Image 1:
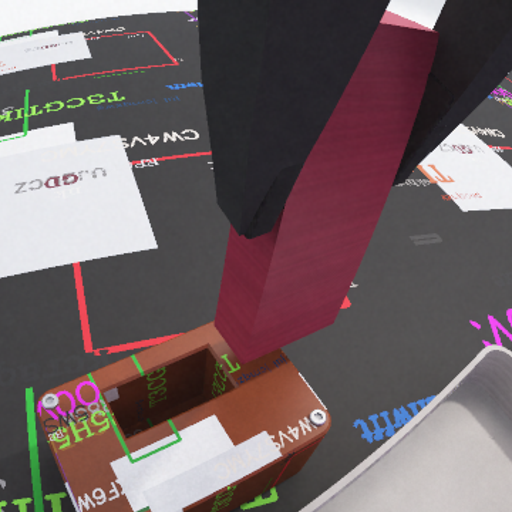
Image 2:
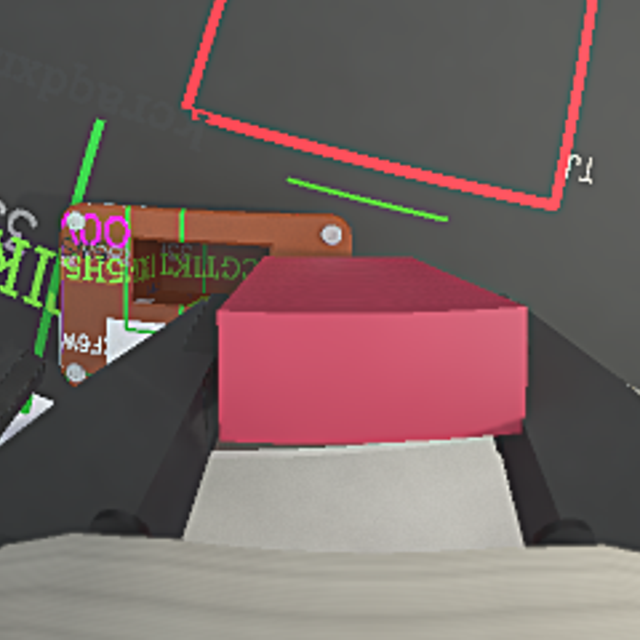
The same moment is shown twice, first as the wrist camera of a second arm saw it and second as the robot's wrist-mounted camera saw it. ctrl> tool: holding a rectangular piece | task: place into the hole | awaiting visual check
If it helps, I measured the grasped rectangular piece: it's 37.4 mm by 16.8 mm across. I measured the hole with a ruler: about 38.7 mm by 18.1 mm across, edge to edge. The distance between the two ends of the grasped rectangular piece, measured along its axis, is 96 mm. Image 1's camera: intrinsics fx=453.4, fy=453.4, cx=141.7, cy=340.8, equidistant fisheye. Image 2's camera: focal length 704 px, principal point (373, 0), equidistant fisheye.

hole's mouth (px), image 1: (169, 389)
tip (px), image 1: (275, 324)
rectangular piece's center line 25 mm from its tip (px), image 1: (294, 267)
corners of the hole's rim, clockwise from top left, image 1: (102, 391), (207, 346), (235, 386), (125, 437)
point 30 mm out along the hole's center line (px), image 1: (168, 332)
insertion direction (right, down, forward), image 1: [0.06, 0.59, 0.81]
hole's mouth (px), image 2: (199, 275)
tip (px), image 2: (338, 289)
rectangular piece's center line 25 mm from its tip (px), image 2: (343, 302)
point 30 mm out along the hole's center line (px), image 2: (173, 286)
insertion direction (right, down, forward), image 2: [-0.04, 0.29, 0.96]
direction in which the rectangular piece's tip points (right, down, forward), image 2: [-0.09, 0.29, 0.95]
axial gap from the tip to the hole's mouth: 12 mm
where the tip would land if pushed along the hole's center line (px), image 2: (338, 284)
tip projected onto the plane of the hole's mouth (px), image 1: (269, 346)
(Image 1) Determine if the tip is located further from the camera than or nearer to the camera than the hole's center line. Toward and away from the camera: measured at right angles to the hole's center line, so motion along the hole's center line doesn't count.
further
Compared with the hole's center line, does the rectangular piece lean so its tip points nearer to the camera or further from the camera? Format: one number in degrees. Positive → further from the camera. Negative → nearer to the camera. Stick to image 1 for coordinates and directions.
-1.9
